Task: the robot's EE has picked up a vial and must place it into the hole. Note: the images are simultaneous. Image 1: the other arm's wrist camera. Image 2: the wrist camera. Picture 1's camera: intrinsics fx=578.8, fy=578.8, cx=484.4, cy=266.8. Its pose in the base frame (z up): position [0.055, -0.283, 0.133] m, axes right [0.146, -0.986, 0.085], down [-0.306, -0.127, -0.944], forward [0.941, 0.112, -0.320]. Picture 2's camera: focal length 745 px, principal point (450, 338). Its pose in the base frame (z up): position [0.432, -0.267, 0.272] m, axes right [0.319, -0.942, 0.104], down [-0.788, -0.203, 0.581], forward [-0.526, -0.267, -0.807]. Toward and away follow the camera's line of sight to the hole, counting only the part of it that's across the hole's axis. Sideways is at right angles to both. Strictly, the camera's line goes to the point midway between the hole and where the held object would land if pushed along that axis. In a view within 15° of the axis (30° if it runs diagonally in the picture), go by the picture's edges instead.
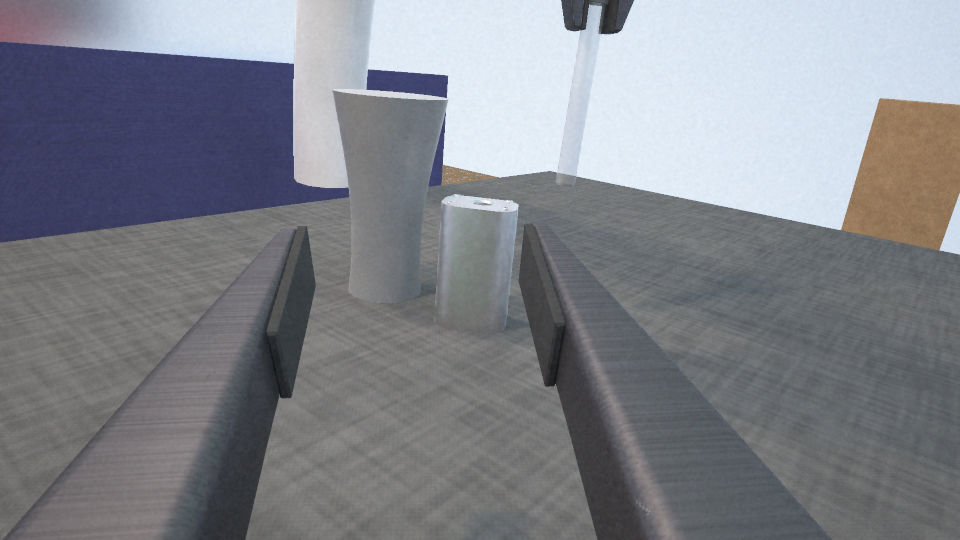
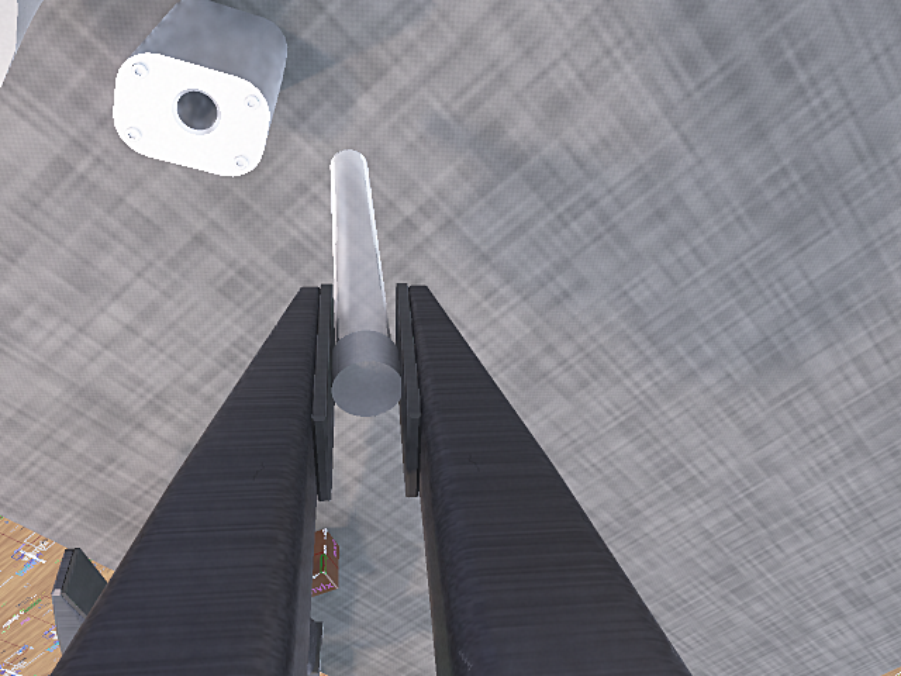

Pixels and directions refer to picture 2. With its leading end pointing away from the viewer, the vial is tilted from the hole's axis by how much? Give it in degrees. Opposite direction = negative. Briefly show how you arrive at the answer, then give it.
If it were straight, the vial would be seen about 23° from end-on
It's seen about 22° from end-on
Its back end leans 23 - 22 = 1° toward the viewer, so its leading end points away from the viewer
So: 1

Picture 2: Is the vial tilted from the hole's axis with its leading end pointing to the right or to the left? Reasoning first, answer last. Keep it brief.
Leading end at (348, 165)
50 mm back along its center line: (356, 257)
If it were straight, that would be at (347, 258)
The difference has a component of 8.4 px to the right
At about 4.7 px/mm, that's 8.4 / 4.7 = 1.8 mm
Its back end leans asin(1.8 / 50) = 2° that way, so its leading end points to the left
So: Left
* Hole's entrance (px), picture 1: (482, 202)
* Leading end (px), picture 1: (564, 184)
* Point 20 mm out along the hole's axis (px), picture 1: (485, 164)
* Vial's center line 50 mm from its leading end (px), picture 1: (581, 83)
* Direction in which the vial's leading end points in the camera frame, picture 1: [-0.12, 0.94, 0.31]
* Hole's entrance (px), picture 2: (196, 112)
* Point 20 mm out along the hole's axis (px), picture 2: (182, 139)
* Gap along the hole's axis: 13.8 mm
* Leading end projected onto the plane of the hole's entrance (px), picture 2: (349, 146)
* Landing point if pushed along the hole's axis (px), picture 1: (561, 211)

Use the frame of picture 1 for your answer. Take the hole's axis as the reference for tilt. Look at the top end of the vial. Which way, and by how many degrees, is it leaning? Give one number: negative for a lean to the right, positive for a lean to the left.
-2°

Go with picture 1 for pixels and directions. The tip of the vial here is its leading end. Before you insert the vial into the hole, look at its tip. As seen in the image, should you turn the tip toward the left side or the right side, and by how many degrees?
The right side, 2 degrees
